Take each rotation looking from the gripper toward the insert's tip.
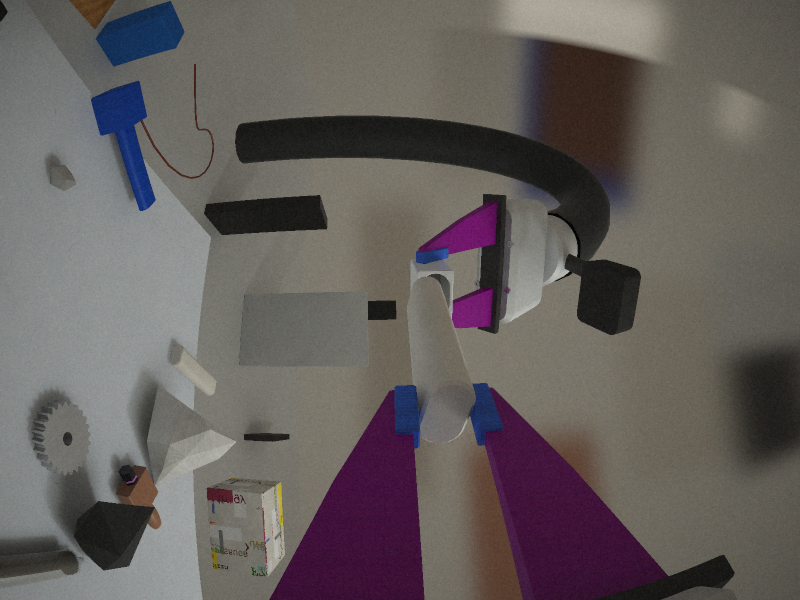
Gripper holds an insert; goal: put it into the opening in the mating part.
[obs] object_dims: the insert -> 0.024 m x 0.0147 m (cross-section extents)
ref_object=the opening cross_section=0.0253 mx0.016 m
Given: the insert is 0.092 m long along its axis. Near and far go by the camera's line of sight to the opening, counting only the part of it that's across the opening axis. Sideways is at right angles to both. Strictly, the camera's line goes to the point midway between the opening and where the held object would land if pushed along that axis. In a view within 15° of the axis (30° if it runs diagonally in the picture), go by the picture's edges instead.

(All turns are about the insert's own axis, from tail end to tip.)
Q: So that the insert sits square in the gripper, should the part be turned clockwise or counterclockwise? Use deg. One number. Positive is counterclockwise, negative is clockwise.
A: +14

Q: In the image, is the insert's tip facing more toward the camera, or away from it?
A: away

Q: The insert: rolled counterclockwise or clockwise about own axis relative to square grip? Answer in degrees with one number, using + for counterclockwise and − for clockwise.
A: -14
